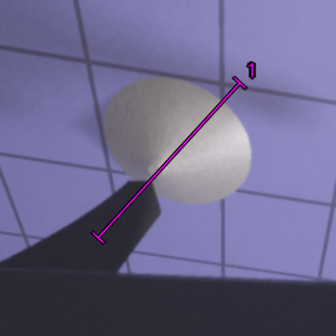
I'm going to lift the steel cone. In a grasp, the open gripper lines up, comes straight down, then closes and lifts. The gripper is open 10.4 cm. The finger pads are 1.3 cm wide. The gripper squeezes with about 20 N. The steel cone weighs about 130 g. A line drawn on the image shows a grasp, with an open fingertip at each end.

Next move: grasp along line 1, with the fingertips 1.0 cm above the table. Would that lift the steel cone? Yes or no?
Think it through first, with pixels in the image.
Open fingertips: (98, 237) and (239, 82)
Way in: clear.
The fingers overlap it by 0.7 cm from their tips.
They meet a corner or a slope.
That's too steep for friction to hold.
Answer: No
